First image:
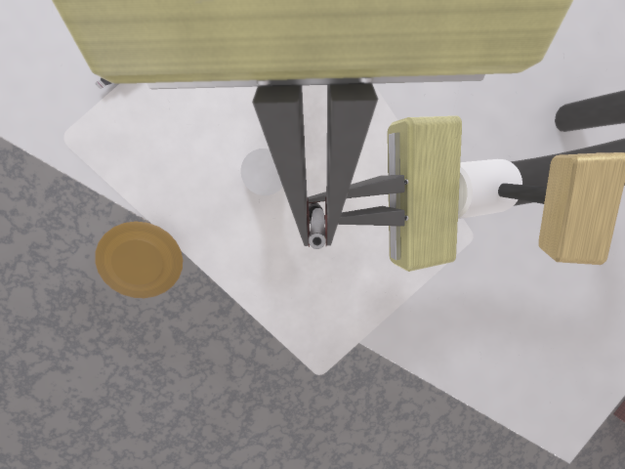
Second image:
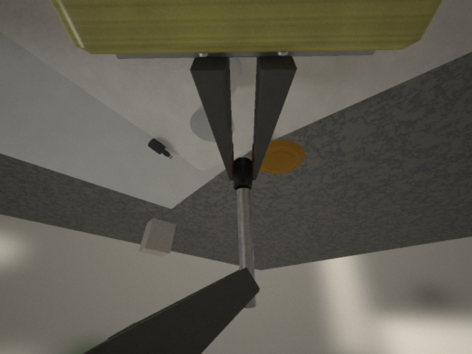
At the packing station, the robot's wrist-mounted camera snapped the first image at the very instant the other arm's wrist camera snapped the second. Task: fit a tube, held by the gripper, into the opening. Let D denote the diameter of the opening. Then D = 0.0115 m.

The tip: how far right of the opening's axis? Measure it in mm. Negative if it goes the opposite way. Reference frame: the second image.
0.5

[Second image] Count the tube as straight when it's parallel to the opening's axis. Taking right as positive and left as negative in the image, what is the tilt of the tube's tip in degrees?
-3°

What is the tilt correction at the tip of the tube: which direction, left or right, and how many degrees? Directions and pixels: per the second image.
Right, 3°

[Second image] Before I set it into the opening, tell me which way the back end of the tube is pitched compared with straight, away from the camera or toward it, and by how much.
Away from the camera by 6°

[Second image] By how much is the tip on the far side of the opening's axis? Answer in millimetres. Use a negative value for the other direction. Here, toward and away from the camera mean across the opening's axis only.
-2.4

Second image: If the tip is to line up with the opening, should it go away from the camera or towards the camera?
away
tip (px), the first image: (318, 213)
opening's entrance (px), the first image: (314, 212)
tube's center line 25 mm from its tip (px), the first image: (317, 220)
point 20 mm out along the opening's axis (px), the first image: (316, 216)
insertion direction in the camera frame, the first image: [-0.07, -0.23, 0.97]
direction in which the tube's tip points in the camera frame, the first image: [0.02, -0.29, 0.96]
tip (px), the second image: (243, 190)
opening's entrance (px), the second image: (242, 188)
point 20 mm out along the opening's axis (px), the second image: (242, 213)
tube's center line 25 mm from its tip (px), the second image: (244, 224)
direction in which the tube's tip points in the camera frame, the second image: [-0.03, -0.93, 0.36]
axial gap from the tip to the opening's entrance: 2.7 mm
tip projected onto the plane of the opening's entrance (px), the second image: (243, 186)
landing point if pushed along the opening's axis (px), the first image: (317, 213)

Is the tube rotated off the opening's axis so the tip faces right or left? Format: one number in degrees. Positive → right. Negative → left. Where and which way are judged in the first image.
5

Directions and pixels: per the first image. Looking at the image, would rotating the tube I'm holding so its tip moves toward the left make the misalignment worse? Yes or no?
No
